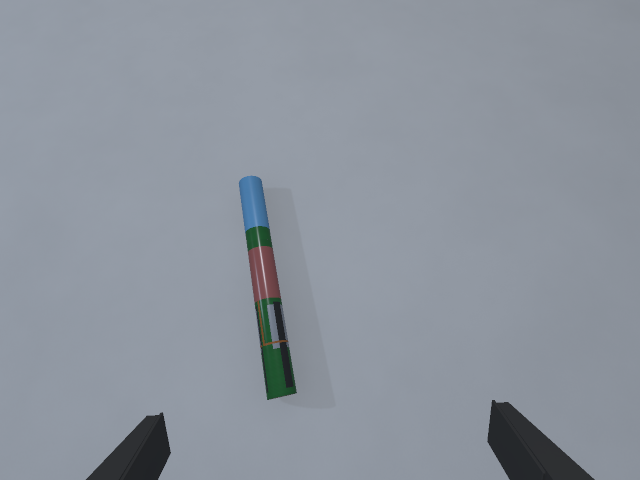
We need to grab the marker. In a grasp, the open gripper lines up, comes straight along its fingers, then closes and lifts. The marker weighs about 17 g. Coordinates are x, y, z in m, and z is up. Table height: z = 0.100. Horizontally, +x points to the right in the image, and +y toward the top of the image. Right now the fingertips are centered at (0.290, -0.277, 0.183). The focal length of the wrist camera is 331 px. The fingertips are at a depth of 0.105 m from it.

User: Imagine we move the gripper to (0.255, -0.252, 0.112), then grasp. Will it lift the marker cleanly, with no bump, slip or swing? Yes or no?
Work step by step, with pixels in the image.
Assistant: Open fingertips: (169, 365) and (356, 358)
Their height above the table: 0.012 m
Way in: clear.
The fingers overlap it by 0.012 m from their tips.
Width at the pads: 0.015 m
Once gripped, the pads press on it about 5° from head-on.
Weight: about 17 g
Center of mass: (263, 274)
The pads can hold that.
Answer: Yes

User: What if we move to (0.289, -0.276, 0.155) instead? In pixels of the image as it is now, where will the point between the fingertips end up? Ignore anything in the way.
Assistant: (325, 415)

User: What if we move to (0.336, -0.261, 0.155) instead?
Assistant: (440, 375)
